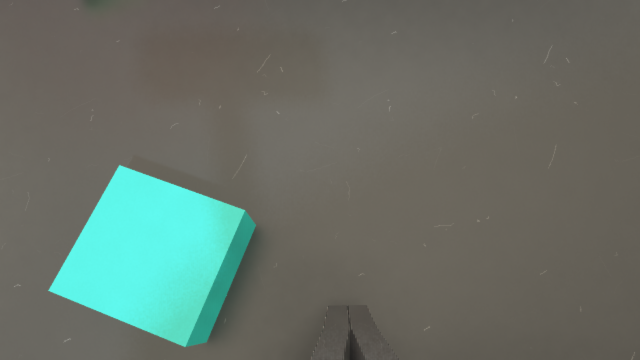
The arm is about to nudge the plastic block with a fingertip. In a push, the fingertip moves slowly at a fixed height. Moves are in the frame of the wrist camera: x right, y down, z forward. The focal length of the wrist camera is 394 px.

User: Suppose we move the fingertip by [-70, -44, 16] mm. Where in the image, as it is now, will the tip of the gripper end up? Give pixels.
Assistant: [195, 216]

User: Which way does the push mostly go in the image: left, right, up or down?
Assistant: left

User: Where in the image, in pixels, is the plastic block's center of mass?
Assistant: [163, 254]

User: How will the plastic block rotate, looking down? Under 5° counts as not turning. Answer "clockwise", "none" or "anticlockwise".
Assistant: anticlockwise
